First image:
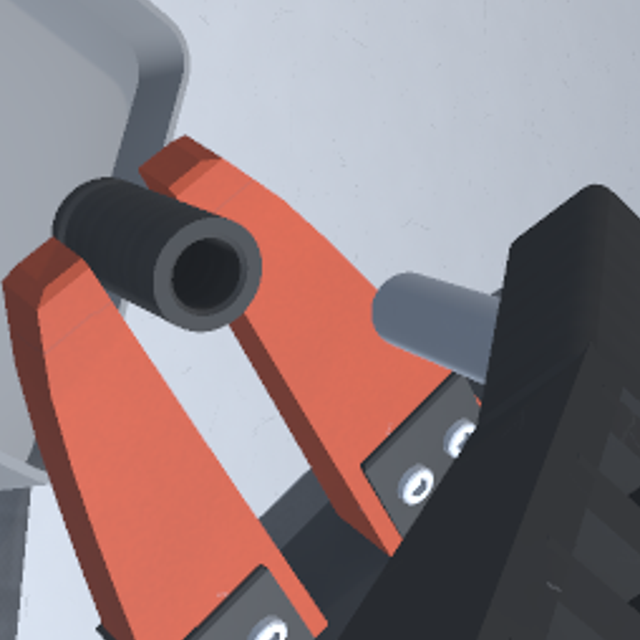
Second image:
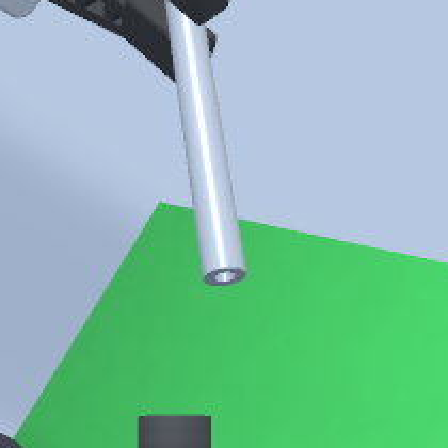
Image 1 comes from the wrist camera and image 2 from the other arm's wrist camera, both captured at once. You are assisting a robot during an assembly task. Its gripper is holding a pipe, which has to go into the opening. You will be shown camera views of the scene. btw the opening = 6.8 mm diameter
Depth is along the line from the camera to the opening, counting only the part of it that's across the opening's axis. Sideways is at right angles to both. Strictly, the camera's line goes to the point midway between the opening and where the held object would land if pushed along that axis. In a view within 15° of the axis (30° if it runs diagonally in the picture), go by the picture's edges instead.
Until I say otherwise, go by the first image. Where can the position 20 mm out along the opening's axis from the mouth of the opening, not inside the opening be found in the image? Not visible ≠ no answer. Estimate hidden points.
(309, 319)
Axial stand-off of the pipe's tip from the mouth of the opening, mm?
19.7 mm
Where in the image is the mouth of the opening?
(208, 274)
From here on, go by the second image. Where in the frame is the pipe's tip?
(224, 277)
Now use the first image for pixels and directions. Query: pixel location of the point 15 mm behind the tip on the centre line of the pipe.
(467, 331)
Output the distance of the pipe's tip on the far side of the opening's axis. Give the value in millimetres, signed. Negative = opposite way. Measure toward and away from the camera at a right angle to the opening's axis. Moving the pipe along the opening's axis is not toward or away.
+8.8
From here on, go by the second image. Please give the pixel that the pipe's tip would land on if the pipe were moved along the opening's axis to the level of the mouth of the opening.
(227, 414)
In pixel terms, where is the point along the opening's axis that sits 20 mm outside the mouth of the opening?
(174, 283)
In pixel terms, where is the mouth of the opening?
(174, 416)
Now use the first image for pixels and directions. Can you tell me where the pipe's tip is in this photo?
(406, 309)
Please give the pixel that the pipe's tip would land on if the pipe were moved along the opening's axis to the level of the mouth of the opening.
(302, 268)
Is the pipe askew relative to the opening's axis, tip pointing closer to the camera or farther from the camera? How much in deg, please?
farther, 13.5°
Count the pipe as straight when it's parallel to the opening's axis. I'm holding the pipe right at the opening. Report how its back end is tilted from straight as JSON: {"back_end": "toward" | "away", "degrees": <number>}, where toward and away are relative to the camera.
{"back_end": "toward", "degrees": 13.5}
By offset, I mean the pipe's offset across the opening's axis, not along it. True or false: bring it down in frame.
True
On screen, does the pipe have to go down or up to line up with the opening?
Down
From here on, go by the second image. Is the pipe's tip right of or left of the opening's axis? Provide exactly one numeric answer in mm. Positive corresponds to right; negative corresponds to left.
+7.7
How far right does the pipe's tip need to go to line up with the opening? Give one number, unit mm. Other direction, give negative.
-7.7
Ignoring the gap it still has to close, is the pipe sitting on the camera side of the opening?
Yes
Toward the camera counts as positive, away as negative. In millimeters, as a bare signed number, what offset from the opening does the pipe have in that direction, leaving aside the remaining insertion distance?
5.8
